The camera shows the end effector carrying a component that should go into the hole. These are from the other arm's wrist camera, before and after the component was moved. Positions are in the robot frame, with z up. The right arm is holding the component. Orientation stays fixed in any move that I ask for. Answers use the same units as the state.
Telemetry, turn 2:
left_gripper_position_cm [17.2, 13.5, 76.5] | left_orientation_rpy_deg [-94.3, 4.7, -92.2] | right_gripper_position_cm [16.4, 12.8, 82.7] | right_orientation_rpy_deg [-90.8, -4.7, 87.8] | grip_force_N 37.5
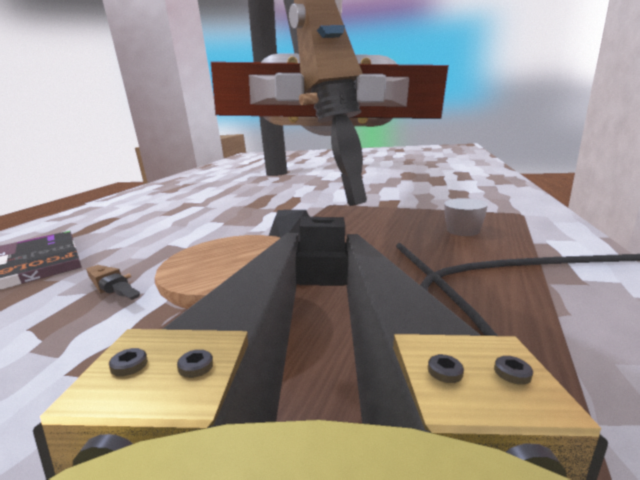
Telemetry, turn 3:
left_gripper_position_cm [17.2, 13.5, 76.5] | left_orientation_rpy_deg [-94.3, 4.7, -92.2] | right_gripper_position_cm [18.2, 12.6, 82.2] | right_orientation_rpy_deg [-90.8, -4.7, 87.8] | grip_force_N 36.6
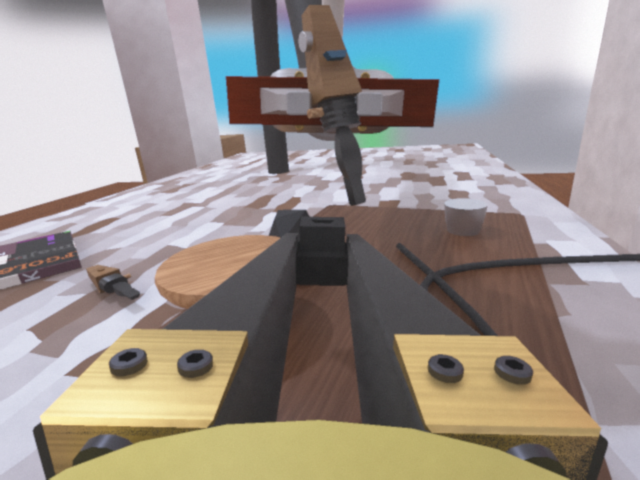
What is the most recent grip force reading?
36.6 N
